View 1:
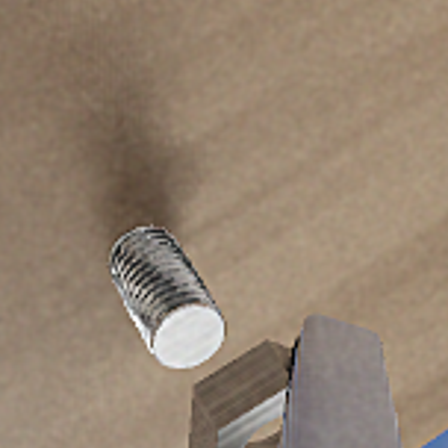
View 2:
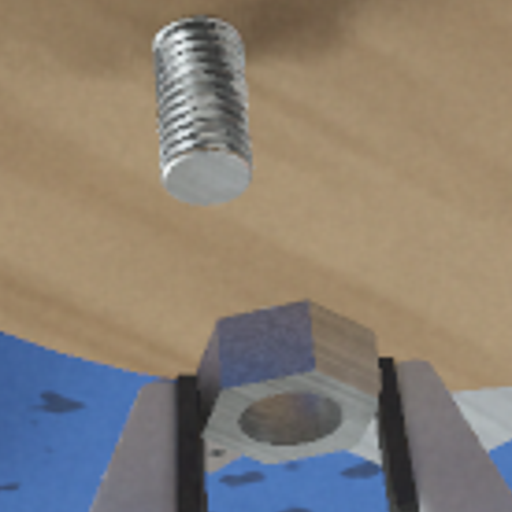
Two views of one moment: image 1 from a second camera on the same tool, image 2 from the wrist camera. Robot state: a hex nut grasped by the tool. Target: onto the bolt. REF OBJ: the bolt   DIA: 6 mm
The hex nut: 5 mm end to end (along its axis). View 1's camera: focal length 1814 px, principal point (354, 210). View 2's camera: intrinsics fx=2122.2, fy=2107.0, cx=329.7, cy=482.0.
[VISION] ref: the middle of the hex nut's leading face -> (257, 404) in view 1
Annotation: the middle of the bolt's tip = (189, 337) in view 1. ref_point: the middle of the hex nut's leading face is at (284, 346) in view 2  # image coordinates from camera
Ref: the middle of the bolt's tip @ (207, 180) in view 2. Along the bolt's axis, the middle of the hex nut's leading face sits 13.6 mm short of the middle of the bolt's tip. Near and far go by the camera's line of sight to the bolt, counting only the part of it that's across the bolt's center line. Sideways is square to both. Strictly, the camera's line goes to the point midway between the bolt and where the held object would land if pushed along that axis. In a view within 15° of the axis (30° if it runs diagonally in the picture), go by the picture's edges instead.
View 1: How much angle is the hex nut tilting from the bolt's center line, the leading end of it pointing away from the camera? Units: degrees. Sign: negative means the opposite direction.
0.0
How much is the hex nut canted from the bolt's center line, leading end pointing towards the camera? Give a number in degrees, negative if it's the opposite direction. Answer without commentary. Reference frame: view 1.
0.0
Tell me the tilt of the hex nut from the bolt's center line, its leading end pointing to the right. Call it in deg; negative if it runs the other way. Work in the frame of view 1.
0.0
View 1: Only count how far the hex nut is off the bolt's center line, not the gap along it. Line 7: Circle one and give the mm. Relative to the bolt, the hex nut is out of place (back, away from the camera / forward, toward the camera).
Forward, toward the camera, 4 mm
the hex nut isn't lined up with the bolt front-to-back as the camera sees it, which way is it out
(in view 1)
forward, toward the camera
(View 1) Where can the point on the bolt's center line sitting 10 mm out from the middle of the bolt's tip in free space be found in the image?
(236, 420)
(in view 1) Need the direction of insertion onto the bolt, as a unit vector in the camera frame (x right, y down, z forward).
[-0.39, -0.52, 0.76]
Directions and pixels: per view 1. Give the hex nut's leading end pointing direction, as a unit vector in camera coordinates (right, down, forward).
[-0.39, -0.52, 0.76]
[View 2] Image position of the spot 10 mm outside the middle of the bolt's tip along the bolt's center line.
(216, 311)
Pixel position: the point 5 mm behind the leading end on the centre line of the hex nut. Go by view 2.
(291, 418)
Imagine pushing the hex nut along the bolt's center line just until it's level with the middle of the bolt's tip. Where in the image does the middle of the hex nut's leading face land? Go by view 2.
(269, 164)
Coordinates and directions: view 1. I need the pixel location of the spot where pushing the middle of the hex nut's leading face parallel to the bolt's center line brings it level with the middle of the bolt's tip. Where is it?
(191, 291)
